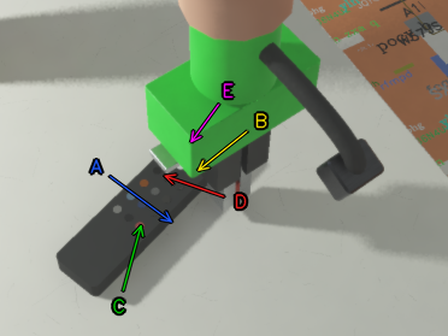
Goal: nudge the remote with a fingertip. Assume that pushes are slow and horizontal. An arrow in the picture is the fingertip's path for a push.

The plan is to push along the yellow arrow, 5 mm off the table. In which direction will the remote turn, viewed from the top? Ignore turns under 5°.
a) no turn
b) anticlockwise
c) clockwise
a
